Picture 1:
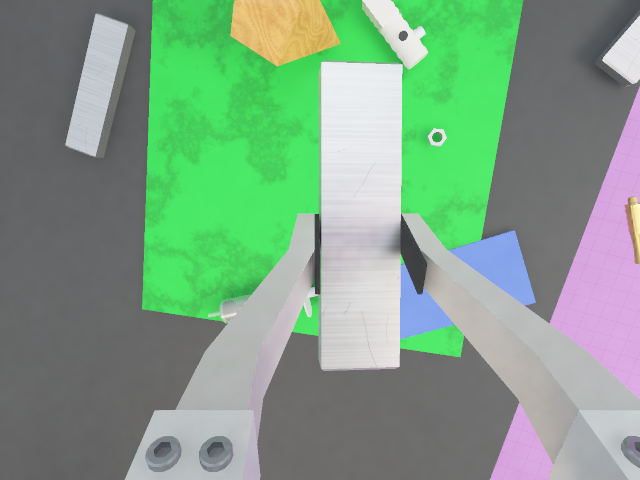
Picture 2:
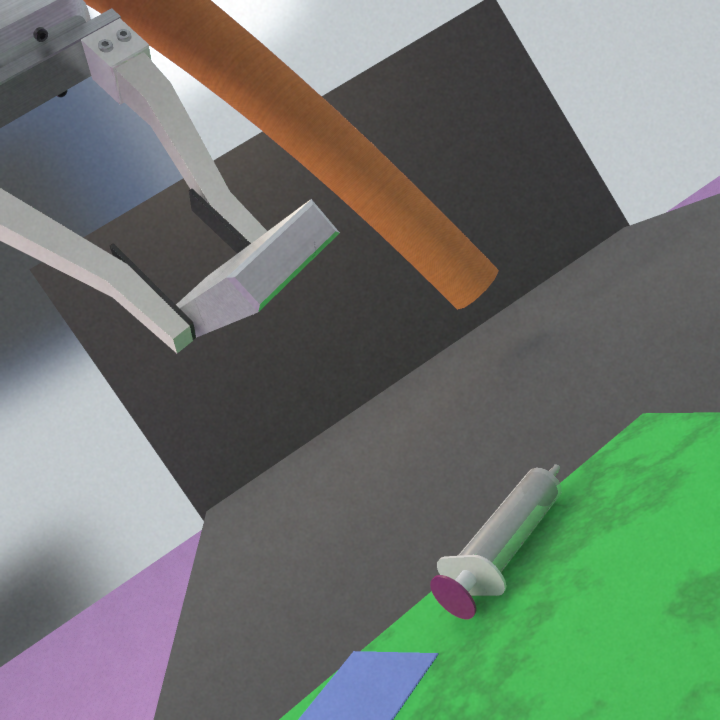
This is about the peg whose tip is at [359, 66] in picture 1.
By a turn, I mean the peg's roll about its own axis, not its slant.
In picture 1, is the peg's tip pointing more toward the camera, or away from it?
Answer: Away
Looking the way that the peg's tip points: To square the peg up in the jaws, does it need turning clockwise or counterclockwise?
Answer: Counterclockwise
